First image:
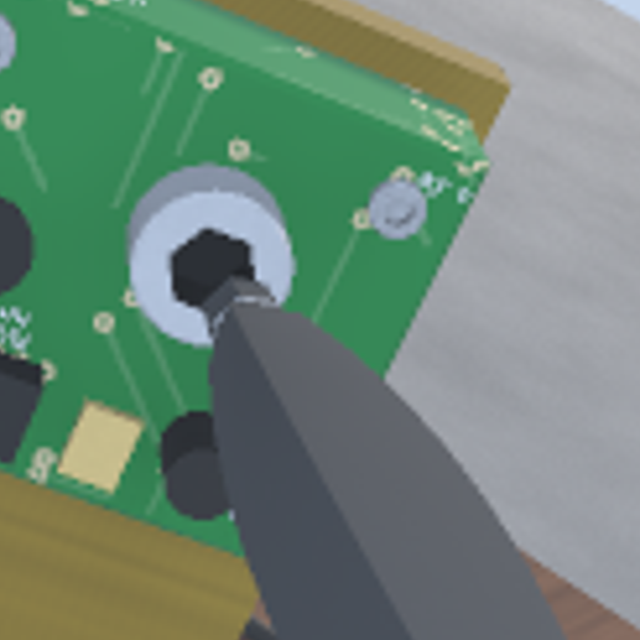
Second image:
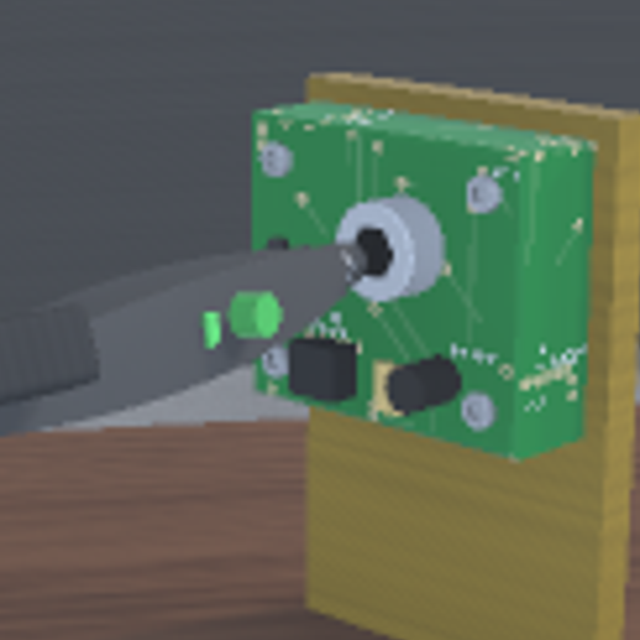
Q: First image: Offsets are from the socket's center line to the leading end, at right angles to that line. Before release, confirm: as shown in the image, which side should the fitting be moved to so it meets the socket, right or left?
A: Left

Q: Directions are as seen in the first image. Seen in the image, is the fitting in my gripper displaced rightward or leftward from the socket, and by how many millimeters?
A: Rightward, 1.2 mm

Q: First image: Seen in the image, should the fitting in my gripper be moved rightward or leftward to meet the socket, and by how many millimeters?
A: Leftward, 1.2 mm

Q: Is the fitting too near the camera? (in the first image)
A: No

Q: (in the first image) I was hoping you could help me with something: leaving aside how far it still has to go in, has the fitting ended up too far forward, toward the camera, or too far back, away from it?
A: back

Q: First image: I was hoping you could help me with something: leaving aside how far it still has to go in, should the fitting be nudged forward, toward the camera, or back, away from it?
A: forward

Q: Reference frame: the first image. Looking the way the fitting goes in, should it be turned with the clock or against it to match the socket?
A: With it

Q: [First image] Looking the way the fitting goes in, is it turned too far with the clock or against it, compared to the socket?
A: Against it

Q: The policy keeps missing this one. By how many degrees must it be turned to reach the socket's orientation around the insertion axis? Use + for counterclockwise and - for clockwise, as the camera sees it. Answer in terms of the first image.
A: -8°

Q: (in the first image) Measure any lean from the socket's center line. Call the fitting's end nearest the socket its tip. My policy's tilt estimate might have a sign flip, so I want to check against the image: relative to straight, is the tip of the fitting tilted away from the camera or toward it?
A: The tip is tilted toward the camera.

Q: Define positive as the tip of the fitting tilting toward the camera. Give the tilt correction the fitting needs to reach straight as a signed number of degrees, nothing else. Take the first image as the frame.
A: -6

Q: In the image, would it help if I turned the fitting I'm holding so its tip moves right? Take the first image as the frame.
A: Yes

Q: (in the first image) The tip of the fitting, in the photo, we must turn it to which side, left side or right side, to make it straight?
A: right
